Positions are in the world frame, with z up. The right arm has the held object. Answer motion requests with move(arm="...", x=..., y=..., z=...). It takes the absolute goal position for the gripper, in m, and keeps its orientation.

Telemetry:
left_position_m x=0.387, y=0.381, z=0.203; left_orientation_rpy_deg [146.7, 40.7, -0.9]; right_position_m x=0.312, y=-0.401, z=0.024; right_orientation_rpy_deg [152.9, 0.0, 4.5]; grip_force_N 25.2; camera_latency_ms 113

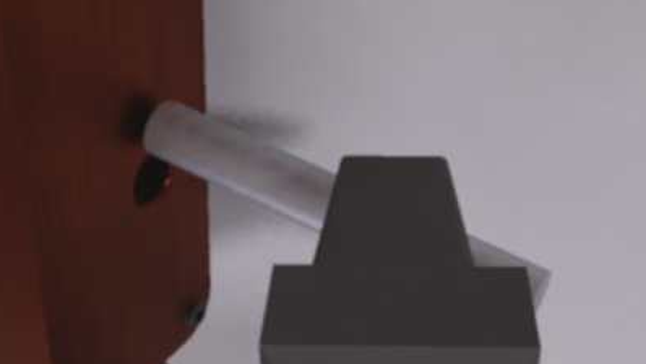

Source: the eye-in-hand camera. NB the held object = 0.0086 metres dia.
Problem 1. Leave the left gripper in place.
move(arm="left", x=0.387, y=0.381, z=0.203)
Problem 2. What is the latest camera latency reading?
113 ms
